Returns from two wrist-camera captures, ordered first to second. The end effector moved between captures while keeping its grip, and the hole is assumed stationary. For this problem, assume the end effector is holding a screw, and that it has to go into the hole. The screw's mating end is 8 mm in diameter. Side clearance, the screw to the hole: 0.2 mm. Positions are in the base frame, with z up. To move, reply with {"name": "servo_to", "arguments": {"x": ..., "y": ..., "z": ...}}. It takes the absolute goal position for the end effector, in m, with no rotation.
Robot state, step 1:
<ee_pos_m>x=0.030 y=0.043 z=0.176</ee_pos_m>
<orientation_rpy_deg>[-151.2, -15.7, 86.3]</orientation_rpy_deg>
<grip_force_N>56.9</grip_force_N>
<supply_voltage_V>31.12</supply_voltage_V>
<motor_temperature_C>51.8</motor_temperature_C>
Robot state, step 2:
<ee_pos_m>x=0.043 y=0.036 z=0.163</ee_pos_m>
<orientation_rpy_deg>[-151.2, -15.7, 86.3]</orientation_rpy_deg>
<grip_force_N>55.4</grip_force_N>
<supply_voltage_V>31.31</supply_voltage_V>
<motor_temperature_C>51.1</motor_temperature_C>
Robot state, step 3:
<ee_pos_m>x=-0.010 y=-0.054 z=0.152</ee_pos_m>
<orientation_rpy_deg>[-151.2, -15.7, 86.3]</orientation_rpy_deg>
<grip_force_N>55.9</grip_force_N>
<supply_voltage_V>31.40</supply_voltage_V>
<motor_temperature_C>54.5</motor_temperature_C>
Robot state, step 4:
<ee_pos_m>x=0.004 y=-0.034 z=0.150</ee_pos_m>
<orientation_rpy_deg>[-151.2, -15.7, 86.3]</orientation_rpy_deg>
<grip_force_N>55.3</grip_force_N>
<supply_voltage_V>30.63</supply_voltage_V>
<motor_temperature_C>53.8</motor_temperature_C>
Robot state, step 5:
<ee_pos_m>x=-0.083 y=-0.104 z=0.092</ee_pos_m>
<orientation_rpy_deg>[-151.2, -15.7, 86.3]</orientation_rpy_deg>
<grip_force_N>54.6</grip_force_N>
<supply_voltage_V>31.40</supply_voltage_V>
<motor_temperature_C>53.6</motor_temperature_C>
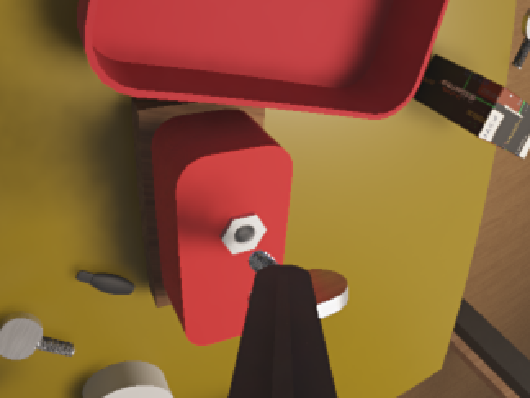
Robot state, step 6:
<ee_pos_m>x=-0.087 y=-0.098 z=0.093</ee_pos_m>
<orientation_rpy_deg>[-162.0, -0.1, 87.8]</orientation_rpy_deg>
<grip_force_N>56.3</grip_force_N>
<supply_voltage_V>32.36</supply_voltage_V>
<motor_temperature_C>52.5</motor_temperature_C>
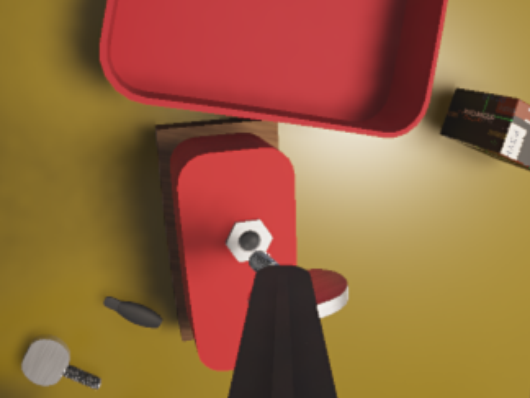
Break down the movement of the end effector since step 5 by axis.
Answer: x=-0.004 y=0.006 z=0.001
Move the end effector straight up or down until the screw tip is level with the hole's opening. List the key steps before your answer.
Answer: Now at x=-0.087 y=-0.098 z=0.093
Move by x=0.000 y=0.000 z=-0.013
x: -0.087 + 0.000 = -0.087
y: -0.098 + 0.000 = -0.098
z: 0.093 - 0.013 = 0.080
=> {"name": "servo_to", "arguments": {"x": -0.087, "y": -0.098, "z": 0.080}}
